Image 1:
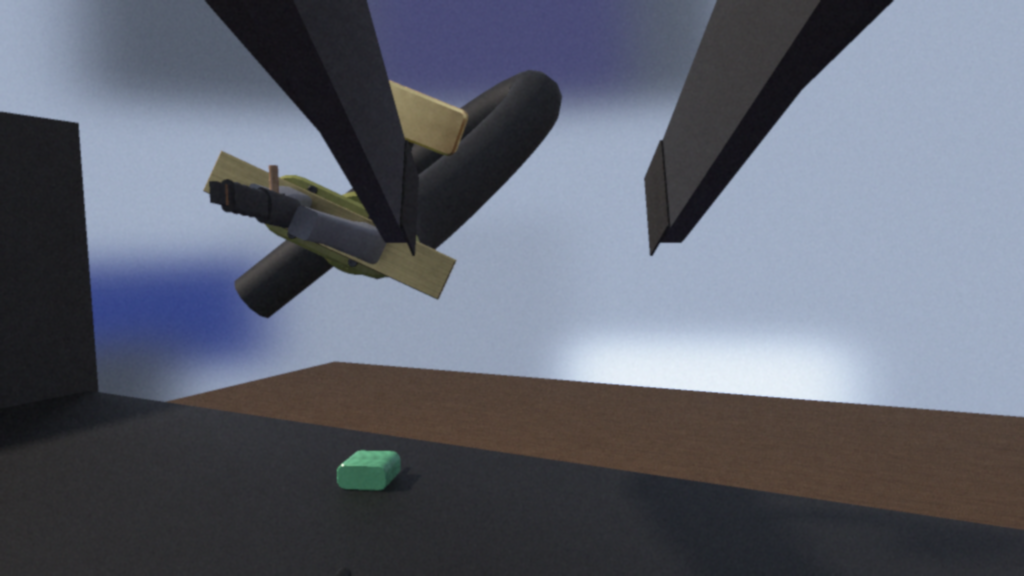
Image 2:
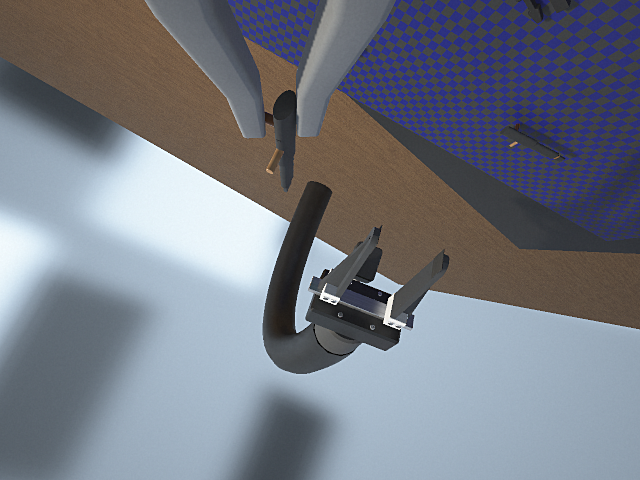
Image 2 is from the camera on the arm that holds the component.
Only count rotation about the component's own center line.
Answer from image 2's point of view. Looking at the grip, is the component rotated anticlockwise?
no
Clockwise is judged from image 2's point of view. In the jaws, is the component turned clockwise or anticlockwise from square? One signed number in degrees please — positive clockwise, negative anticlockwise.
27
